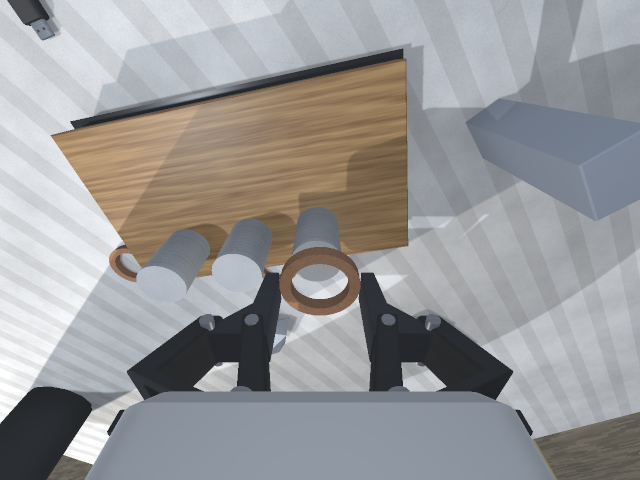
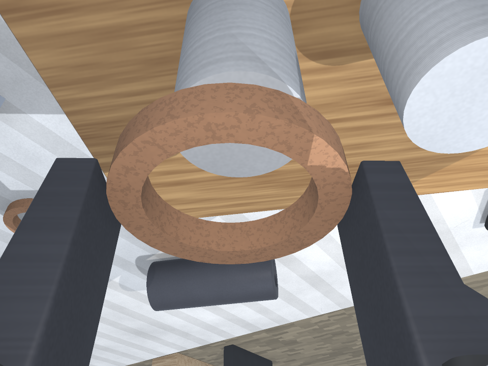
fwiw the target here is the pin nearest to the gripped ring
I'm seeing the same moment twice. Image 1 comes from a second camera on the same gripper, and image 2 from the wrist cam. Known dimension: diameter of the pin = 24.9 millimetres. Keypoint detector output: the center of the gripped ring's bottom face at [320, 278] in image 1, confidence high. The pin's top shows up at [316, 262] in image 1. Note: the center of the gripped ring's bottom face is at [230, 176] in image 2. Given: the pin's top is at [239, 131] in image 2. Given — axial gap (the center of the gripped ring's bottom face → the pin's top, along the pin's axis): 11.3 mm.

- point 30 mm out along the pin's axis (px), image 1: [315, 308]
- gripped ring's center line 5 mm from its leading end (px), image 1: [320, 286]
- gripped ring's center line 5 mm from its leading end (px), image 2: [230, 201]
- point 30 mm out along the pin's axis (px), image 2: [242, 290]
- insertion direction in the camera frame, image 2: [-0.02, -0.76, 0.65]
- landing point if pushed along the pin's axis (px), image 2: [230, 128]
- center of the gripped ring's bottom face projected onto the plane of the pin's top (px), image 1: [320, 263]
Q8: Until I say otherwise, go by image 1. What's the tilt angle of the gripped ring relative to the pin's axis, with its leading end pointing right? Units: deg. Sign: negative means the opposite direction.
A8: 0.0
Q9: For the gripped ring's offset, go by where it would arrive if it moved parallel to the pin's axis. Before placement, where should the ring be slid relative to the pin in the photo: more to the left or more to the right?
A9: It should be slid more to the left.
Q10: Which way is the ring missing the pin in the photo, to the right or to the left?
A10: It's missing it to the right.
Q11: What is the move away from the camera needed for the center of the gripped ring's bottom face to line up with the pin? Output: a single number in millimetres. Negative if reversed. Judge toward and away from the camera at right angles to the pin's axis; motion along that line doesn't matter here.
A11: -0.7
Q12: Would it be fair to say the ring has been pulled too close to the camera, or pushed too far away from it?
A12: pushed
